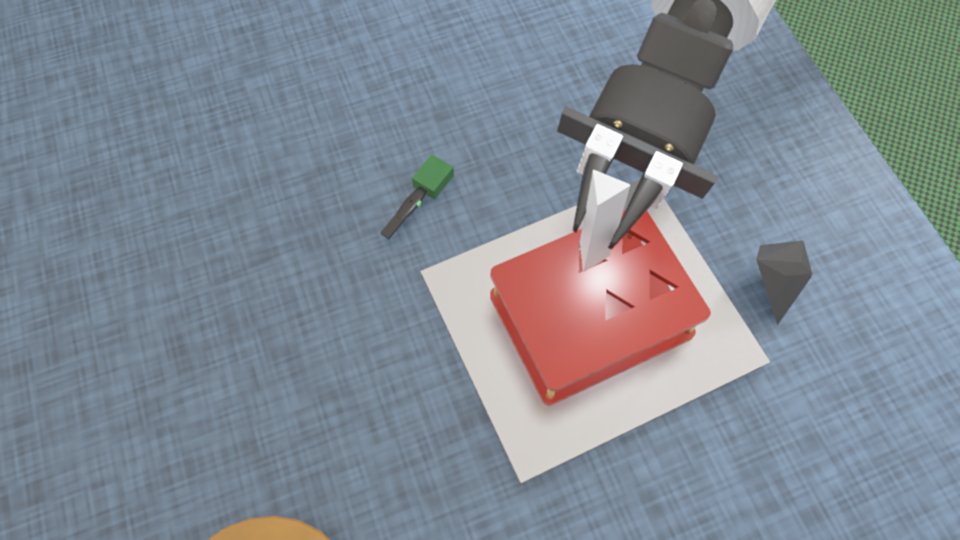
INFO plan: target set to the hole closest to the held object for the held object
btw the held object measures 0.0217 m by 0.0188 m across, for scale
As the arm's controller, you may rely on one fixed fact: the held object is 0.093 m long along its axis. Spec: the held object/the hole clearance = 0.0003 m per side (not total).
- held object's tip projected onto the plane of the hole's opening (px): [588, 265]
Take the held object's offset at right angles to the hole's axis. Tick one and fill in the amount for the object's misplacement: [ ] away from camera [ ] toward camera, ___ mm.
Toward camera, 4.7 mm
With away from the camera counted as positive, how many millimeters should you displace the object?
4.7 mm
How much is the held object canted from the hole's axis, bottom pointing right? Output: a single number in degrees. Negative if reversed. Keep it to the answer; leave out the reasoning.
2
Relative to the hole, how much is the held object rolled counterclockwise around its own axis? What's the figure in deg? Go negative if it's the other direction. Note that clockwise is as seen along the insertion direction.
8
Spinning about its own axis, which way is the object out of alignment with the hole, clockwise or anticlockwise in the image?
It's out anticlockwise.
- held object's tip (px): [591, 256]
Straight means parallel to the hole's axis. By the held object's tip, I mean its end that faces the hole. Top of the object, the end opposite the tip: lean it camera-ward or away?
Away
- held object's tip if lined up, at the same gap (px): [591, 250]
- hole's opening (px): [588, 259]
